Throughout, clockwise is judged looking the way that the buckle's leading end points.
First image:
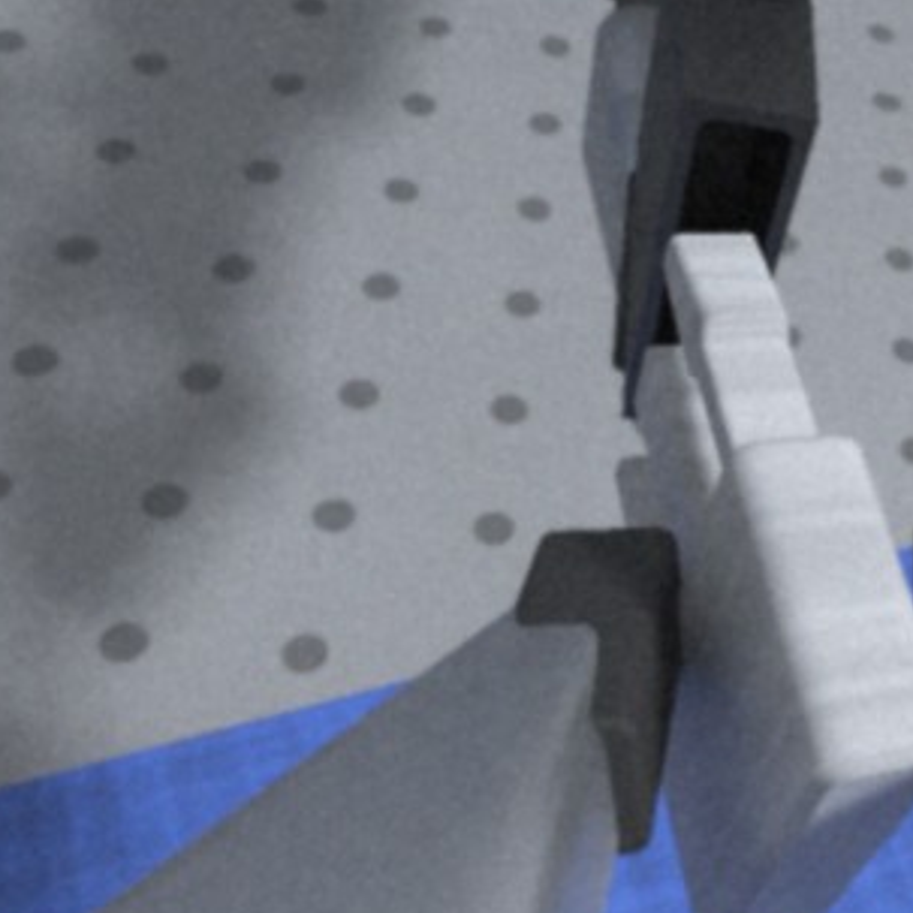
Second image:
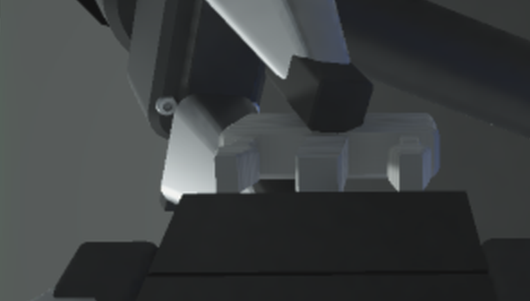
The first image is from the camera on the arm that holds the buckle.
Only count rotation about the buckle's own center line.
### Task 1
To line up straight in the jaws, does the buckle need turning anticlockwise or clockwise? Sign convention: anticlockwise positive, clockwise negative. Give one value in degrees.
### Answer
17
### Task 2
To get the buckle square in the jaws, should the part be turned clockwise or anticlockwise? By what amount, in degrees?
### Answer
anticlockwise, 17°
